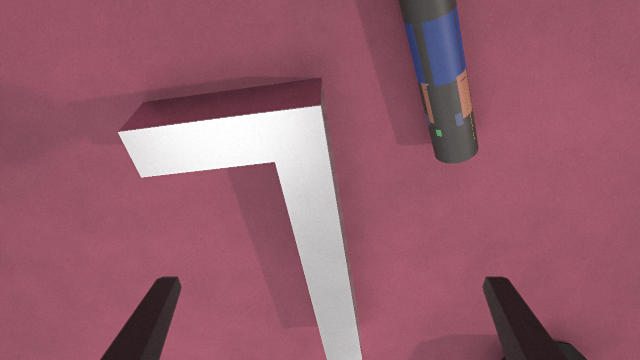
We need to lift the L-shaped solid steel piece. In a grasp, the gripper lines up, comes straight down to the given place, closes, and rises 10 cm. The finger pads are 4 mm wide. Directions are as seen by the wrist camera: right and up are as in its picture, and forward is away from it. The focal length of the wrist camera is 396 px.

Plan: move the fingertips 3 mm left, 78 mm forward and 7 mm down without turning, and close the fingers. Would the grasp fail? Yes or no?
No
